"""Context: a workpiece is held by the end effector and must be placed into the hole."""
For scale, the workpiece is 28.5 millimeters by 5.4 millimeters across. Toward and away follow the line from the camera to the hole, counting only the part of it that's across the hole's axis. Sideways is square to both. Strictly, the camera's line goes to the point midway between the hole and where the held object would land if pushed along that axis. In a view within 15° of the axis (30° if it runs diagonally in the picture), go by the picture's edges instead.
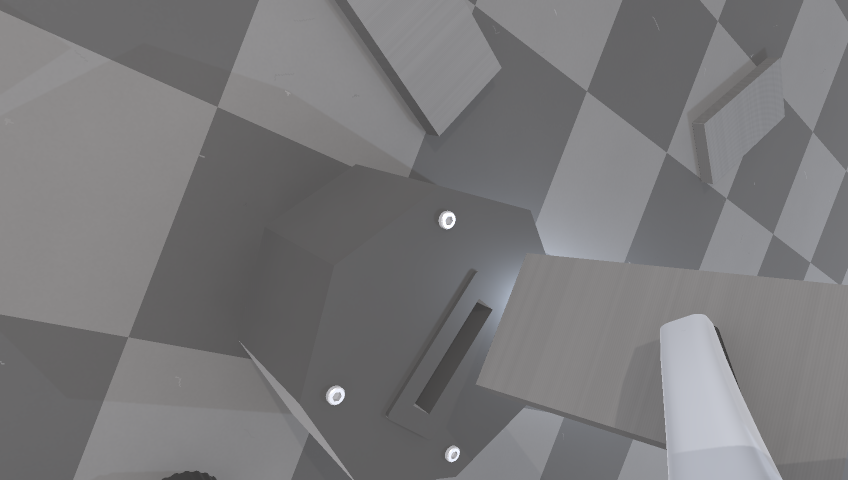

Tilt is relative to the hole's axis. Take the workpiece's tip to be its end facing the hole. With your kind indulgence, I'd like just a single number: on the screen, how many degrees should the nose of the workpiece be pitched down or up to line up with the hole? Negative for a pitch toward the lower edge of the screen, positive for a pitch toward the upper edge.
+12°
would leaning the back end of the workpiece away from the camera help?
no
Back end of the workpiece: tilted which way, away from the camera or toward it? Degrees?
Away from the camera, 3°
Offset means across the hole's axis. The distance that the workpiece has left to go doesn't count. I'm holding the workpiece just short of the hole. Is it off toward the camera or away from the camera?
It's off toward the camera.
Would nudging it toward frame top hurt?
Yes
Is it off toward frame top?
Yes
